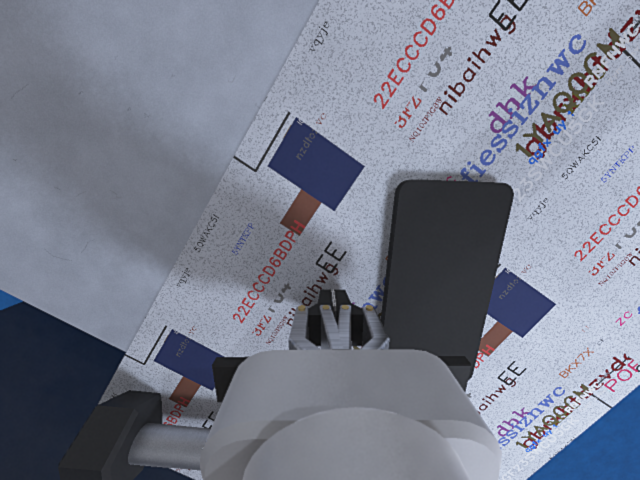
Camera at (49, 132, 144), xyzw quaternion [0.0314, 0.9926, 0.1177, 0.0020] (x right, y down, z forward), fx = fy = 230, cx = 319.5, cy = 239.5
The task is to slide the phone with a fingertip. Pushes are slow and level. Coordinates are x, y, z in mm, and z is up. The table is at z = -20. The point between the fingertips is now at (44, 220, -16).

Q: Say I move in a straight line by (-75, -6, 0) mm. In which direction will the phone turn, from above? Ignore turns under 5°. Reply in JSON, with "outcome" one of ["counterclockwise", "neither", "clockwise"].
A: {"outcome": "neither"}

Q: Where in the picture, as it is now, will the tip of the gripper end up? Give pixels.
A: (431, 290)

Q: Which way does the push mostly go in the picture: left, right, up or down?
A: right

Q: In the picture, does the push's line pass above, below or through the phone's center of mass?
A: Through it
